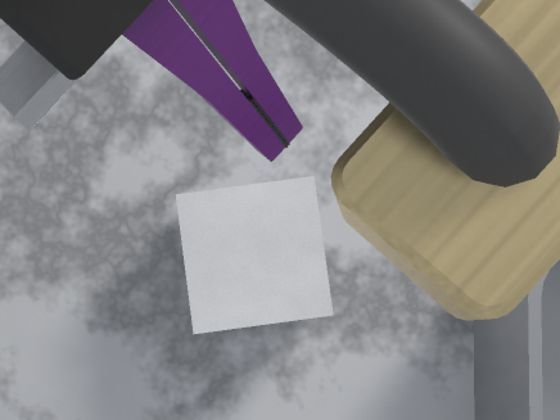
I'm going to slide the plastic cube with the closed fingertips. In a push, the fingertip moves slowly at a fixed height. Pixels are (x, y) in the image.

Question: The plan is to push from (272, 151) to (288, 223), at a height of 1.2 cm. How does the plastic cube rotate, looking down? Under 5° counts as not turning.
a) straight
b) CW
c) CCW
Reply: b

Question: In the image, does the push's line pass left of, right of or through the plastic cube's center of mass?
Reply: Right of it

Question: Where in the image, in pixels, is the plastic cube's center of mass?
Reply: (254, 253)

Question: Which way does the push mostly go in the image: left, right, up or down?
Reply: down
